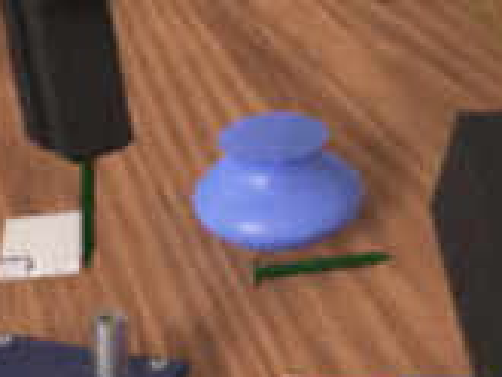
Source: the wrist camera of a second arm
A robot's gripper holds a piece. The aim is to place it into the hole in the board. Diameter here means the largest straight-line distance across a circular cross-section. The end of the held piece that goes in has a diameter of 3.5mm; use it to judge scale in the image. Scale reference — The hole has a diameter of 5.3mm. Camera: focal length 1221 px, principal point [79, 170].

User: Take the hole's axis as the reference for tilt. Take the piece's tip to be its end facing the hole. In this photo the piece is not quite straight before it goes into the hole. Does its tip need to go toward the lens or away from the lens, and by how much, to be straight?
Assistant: Toward the lens, 6°
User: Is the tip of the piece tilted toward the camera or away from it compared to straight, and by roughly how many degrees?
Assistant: Away from the camera, 6°
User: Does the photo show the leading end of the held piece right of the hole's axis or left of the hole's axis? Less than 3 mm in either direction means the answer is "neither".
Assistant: left
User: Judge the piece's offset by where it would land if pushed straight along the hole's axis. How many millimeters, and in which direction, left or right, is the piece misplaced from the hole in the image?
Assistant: 5 mm, left
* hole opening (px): [109, 317]
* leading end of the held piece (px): [87, 269]
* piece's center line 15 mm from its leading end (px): [88, 210]
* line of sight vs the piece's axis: 64°
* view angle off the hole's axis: 68°
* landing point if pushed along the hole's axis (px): [90, 322]
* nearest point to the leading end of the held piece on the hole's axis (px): [107, 265]
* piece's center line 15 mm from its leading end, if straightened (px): [85, 207]
